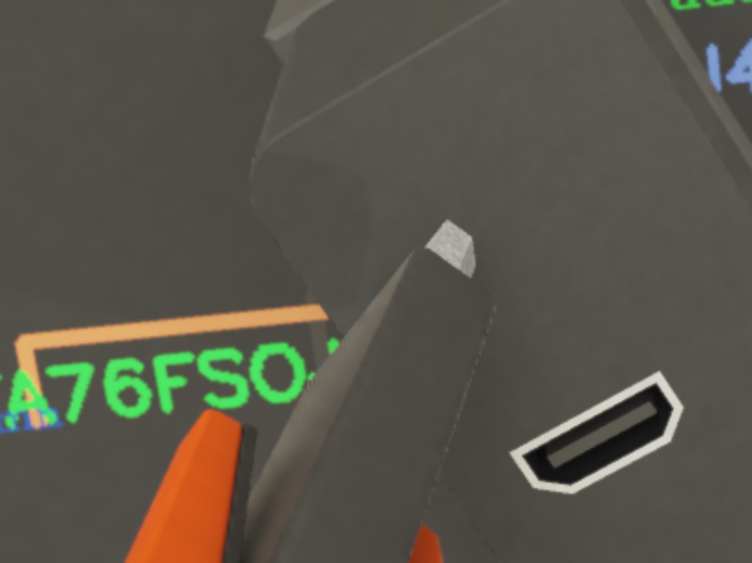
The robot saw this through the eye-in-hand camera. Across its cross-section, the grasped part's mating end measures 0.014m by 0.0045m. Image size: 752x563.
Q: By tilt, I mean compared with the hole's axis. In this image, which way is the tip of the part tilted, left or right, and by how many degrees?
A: Right, 13 degrees
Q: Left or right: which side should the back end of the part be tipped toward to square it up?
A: Right
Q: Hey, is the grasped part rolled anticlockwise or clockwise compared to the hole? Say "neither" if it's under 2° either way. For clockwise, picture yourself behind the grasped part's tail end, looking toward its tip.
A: anticlockwise
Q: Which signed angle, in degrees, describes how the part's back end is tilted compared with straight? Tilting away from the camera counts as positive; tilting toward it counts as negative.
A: +4°
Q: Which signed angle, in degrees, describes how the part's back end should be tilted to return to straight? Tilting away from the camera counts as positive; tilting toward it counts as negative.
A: -4°
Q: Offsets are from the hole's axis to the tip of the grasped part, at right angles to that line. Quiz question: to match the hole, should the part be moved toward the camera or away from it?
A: Away from it
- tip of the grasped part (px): (425, 285)
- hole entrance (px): (602, 439)
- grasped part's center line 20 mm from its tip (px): (365, 425)
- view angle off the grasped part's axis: 35°
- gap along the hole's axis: 4 mm
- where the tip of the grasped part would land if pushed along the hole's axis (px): (426, 266)
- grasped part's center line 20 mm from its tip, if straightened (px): (421, 411)
